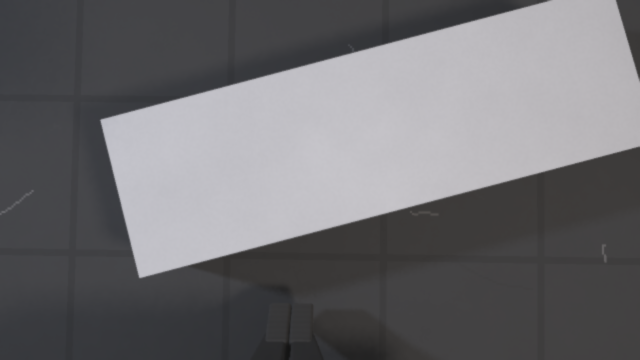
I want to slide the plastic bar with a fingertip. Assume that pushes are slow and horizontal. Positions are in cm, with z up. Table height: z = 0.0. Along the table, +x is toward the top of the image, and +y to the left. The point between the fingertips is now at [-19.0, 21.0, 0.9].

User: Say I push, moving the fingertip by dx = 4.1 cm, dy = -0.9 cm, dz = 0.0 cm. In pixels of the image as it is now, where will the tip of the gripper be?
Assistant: [324, 171]

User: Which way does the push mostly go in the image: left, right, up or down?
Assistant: up

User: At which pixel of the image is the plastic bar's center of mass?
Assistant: [371, 137]

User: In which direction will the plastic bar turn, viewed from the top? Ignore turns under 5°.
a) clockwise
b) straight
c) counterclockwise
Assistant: a
